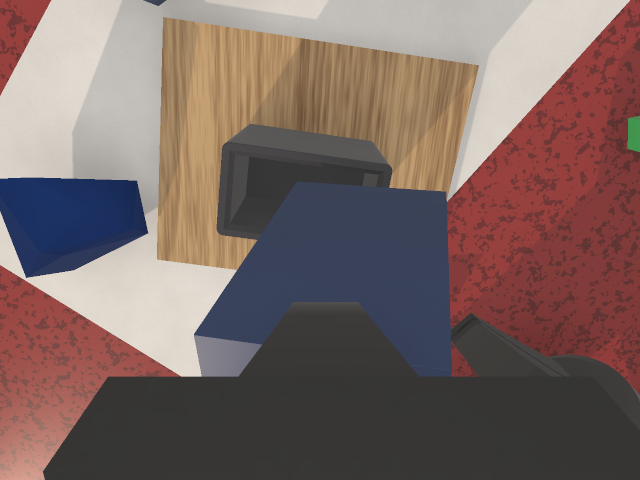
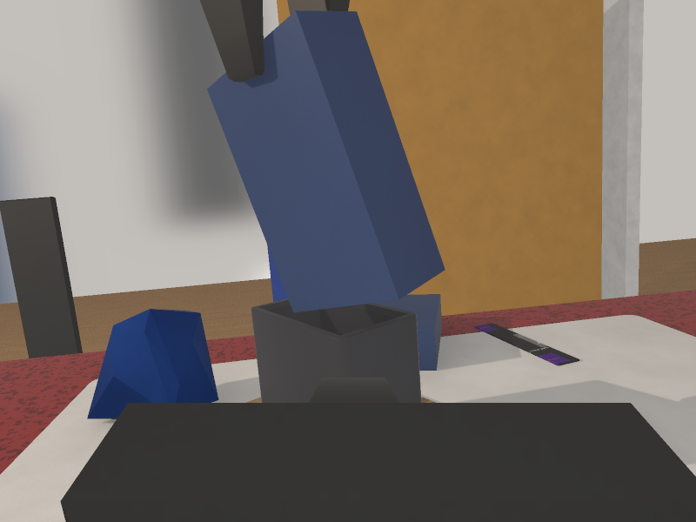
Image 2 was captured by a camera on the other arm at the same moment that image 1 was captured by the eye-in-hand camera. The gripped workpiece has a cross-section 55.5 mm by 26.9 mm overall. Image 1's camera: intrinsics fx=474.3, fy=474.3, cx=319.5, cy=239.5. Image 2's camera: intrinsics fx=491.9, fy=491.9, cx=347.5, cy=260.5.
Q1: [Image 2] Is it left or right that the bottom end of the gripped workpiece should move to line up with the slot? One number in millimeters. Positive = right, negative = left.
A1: -15

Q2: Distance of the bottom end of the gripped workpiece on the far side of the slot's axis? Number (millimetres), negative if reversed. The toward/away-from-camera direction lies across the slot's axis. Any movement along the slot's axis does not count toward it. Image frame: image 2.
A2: -21

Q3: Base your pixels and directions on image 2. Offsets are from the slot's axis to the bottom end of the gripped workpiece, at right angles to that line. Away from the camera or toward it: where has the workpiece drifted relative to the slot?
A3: Toward it

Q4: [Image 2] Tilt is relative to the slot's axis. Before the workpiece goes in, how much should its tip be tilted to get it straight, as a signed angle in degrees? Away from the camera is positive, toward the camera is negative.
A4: +2°

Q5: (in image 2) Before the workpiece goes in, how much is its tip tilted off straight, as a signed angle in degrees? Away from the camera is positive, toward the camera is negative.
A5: -2°

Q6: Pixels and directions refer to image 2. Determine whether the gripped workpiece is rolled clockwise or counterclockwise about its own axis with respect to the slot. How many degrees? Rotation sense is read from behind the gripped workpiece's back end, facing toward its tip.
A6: 8 degrees counterclockwise

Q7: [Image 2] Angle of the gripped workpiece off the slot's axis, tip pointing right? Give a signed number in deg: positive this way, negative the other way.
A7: 15

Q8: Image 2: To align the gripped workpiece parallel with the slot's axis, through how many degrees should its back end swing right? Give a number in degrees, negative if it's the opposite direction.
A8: 15

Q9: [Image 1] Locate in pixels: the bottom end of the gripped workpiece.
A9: [368, 218]

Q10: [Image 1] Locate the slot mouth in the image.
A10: [302, 200]

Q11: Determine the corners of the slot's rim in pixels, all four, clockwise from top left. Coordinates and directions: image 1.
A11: [234, 155], [379, 175], [366, 243], [228, 225]

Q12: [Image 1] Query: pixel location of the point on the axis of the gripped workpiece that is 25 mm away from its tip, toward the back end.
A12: [358, 251]

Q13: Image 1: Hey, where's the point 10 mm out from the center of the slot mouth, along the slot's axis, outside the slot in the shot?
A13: [301, 207]

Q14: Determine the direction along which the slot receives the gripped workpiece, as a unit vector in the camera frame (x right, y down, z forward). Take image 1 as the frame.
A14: [0.00, -0.34, 0.94]

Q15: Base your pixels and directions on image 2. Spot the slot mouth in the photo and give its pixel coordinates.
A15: [327, 310]

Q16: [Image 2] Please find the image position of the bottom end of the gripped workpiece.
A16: [364, 292]

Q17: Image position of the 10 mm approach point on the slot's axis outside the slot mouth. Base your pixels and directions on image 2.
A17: [325, 286]

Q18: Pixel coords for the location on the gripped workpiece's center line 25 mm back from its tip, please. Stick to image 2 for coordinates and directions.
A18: [341, 228]

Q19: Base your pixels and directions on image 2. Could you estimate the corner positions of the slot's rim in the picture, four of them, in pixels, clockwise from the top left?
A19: [263, 307], [317, 293], [401, 314], [341, 332]

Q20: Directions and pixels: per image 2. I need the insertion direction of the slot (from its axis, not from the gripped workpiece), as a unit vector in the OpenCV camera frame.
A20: [0.08, 0.98, 0.16]

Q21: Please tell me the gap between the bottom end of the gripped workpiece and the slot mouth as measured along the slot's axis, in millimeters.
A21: 11

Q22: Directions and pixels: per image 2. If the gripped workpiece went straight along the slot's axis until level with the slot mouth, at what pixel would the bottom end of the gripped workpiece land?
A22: [367, 321]

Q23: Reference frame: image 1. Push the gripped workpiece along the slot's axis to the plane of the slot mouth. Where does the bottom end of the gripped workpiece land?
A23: [365, 210]

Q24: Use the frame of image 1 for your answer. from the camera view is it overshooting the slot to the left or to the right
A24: to the right
